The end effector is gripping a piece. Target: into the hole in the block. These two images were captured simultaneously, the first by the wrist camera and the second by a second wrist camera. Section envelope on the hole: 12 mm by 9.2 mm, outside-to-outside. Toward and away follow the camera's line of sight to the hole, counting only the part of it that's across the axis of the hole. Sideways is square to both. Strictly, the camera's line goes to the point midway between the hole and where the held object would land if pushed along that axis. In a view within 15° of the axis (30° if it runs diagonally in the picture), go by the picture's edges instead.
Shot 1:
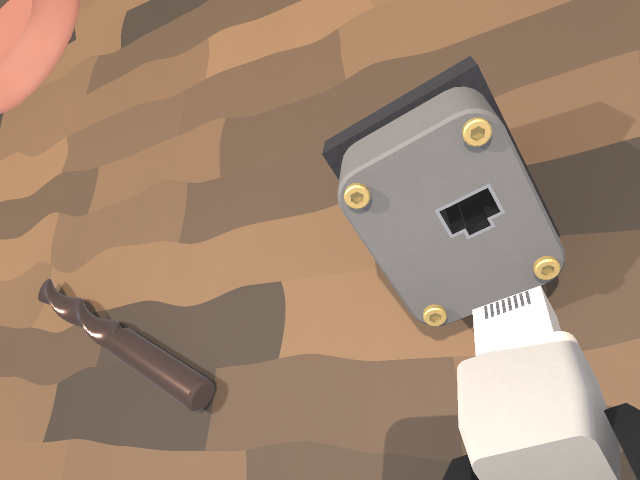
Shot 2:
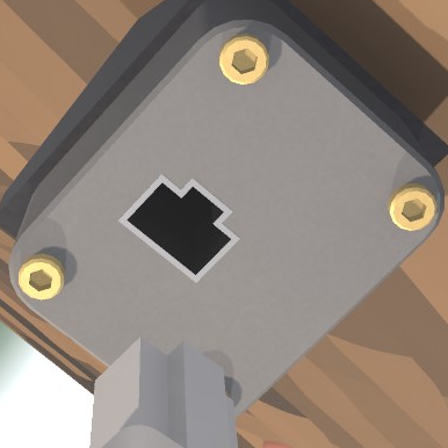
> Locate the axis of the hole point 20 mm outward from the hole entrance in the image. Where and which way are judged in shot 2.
(178, 301)
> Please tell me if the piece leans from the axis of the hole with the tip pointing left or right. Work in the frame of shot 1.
Right
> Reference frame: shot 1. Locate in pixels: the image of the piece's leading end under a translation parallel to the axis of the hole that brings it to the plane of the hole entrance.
(474, 208)
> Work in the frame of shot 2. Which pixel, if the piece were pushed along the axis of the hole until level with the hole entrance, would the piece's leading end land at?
(170, 224)
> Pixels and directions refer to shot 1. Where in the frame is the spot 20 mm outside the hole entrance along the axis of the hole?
(485, 256)
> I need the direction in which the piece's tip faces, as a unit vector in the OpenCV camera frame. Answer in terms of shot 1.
[0.20, -0.48, 0.85]
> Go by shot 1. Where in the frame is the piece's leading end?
(513, 312)
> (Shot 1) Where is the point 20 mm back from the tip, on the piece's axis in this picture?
(530, 400)
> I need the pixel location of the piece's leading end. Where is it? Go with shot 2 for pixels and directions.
(164, 388)
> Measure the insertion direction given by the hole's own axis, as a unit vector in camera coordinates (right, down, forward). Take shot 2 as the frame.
[-0.01, -0.35, 0.94]
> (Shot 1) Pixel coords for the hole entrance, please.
(469, 211)
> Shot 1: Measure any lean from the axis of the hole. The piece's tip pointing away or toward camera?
away
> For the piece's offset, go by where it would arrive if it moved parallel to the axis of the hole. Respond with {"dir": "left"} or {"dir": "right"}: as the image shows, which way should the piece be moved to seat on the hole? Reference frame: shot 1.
{"dir": "left"}
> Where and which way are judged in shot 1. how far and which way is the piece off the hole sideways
1.3 mm right
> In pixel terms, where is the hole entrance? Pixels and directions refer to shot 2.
(179, 229)
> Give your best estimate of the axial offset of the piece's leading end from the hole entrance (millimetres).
39.1
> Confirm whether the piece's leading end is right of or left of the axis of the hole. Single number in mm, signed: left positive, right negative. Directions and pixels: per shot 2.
+1.2
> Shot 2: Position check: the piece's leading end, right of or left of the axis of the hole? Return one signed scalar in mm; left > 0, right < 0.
+1.2
